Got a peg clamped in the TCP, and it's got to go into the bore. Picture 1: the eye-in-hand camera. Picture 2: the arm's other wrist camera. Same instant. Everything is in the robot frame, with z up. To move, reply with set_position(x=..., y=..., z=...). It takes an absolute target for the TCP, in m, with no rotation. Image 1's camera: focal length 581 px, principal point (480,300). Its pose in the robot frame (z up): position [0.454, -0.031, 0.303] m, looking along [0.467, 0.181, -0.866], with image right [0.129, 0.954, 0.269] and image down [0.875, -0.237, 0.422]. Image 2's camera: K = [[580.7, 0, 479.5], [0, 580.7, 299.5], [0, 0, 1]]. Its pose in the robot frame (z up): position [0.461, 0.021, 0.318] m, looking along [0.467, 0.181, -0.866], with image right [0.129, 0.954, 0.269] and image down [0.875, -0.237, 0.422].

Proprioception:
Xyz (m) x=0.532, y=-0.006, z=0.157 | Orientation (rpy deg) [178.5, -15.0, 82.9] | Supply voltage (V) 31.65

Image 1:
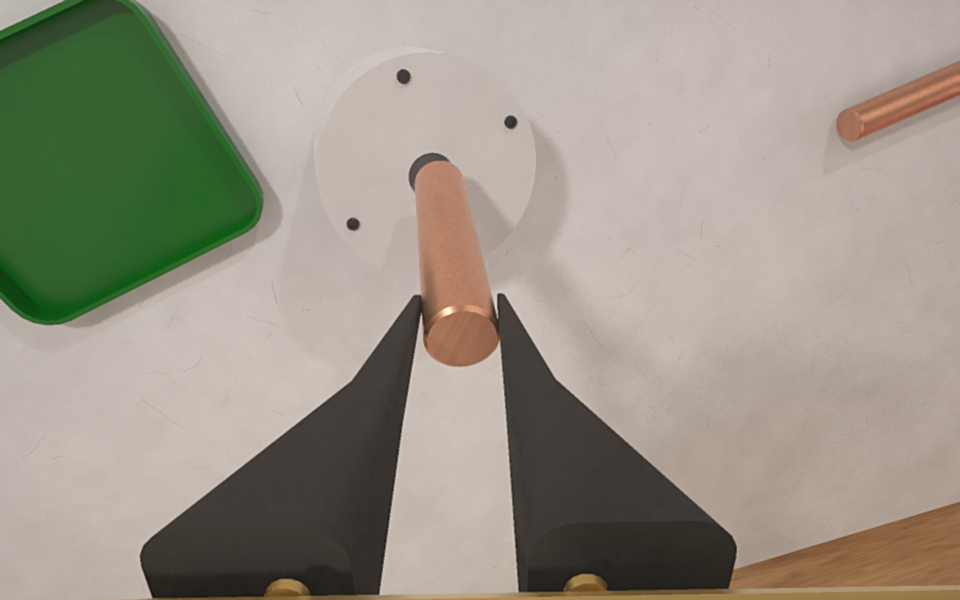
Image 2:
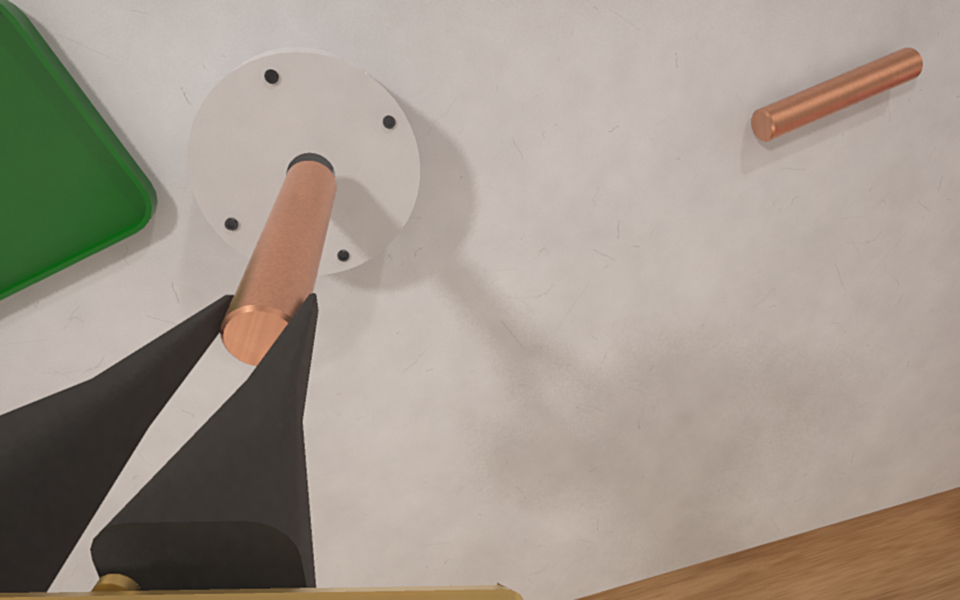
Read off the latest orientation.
[178.5, -15.0, 82.9]

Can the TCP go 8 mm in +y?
set_position(x=0.532, y=0.002, z=0.157)
